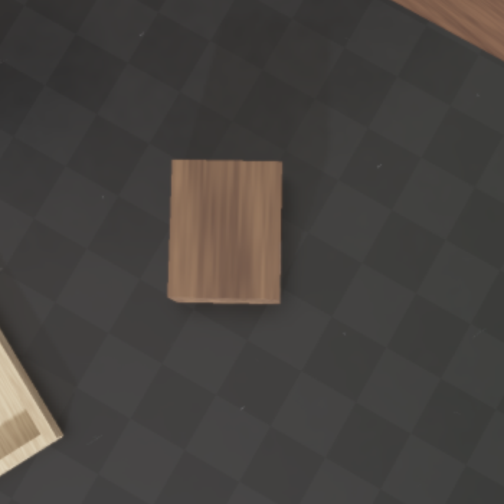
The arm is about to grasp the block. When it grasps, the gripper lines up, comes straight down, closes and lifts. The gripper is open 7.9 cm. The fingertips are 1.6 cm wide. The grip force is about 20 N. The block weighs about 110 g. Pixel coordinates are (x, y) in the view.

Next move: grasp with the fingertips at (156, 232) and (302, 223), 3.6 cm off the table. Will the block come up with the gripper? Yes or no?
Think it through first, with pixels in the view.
Way in: clear.
The fingers overlap it by 0.6 cm from their tips.
Width at the pads: 5.9 cm
Once gripped, the pads press on it about 5° from head-on.
Weight: about 110 g
Center of mass: (227, 234), 0.1 cm horizontally from the middle of where it's gripped
The pads can hold that.
Answer: Yes
